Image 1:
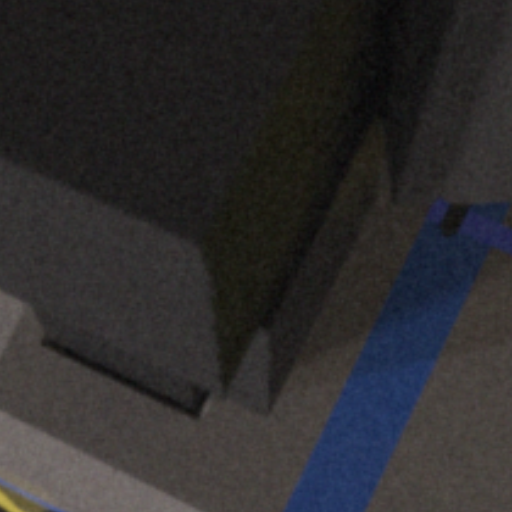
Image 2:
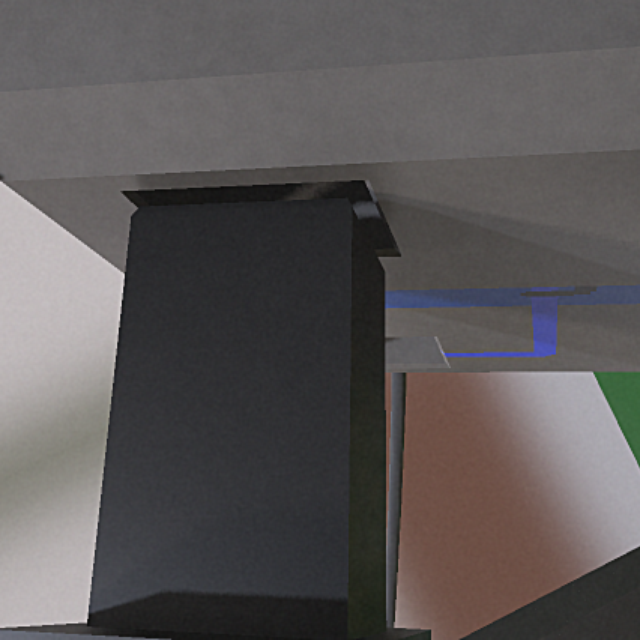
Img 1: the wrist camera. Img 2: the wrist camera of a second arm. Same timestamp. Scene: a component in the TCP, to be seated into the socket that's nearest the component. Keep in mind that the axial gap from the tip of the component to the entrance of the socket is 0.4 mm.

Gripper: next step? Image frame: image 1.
It's lined up and straight, so push it straight in.
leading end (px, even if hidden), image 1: (157, 305)
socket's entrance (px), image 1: (159, 304)
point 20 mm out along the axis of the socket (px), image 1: (129, 173)
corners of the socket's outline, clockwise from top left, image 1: (121, 198), (273, 266), (198, 415), (46, 342)
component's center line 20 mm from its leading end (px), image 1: (126, 173)
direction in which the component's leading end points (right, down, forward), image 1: [0.19, 0.29, 0.94]
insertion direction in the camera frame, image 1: [0.19, 0.29, 0.94]
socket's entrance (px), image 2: (271, 226)
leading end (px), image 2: (267, 235)
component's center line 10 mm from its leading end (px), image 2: (253, 514)
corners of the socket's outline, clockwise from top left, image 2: (129, 193), (362, 182), (394, 254), (199, 260)
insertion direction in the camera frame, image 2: [0.04, -0.90, 0.43]
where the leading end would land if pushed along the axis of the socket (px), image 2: (267, 226)
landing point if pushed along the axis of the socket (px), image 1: (157, 307)
